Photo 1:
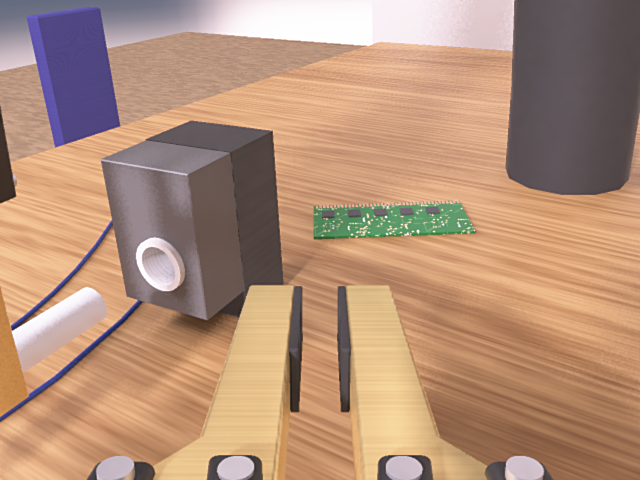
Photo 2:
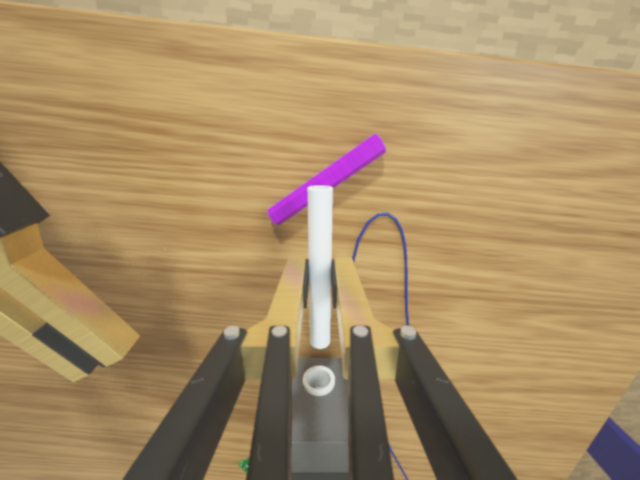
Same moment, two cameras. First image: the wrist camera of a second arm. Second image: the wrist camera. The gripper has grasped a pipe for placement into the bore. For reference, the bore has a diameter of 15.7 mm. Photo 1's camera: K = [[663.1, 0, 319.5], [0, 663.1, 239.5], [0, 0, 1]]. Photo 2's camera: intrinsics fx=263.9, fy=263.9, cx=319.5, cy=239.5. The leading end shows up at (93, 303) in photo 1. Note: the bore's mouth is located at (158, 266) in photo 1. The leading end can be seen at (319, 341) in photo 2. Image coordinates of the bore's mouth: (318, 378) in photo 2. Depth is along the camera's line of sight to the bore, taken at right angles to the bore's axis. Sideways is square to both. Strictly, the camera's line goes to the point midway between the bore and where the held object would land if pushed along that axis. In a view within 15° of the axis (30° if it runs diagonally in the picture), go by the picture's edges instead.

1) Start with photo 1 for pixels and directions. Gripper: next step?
It's lined up and straight, so push it straight in.
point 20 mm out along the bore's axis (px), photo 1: (119, 291)
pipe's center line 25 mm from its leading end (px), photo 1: (31, 343)
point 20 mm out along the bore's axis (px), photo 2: (318, 354)
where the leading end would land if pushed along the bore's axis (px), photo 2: (319, 379)
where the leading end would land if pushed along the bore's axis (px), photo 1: (156, 263)
